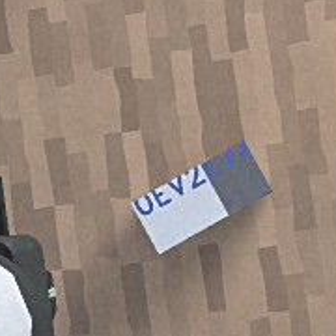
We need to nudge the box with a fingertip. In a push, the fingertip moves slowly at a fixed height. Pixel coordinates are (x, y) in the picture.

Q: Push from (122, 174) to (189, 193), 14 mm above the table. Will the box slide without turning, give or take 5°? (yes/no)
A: no
